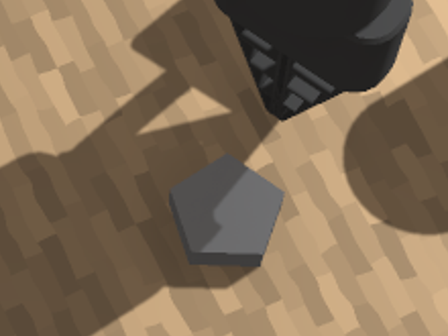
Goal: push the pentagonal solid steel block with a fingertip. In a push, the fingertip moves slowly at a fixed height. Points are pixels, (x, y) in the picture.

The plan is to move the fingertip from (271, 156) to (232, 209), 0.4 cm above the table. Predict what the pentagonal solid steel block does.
It slides along with almost no turn.
